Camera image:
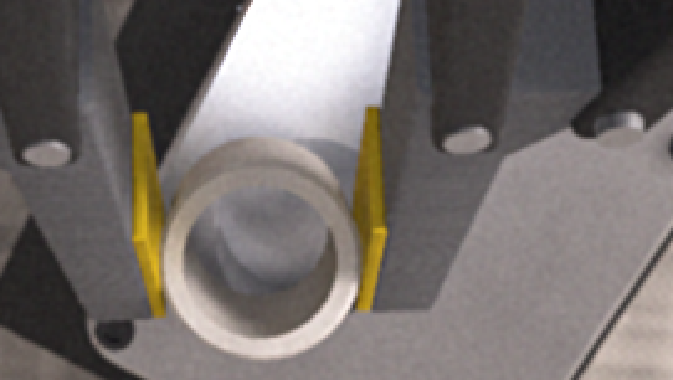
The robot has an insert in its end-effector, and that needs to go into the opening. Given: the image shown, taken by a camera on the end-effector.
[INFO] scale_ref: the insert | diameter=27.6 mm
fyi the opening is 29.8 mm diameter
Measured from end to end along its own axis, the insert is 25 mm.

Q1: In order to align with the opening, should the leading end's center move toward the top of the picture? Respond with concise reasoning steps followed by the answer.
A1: Leading end at [259, 228], opening at [307, 232]
Gap along the axis ≈ 7.2 mm
Pushed straight in, it lands at [258, 219]
Its miss has a component of 13.9 px toward the top of the picture
Scale that way ≈ 6.28 px/mm
Offset = 13.9 / 6.28 = 2.2 mm
So: No
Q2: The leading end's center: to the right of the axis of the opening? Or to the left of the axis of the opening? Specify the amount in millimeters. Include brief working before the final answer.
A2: Leading end at [259, 228], opening at [307, 232]
Gap along the axis ≈ 7.2 mm
Pushed straight in, it lands at [258, 219]
Its miss has a component of 48.9 px to the left
Scale that way ≈ 6.31 px/mm
Offset = 48.9 / 6.31 = 7.7 mm
So: 7.7 mm left
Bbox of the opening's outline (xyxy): [214, 138, 400, 323]
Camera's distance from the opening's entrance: 20.4 cm
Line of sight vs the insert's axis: 11°
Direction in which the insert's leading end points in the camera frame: [0.00, -0.36, 0.93]
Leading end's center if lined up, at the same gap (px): [309, 242]
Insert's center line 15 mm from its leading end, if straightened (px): [259, 248]
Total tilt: 0°
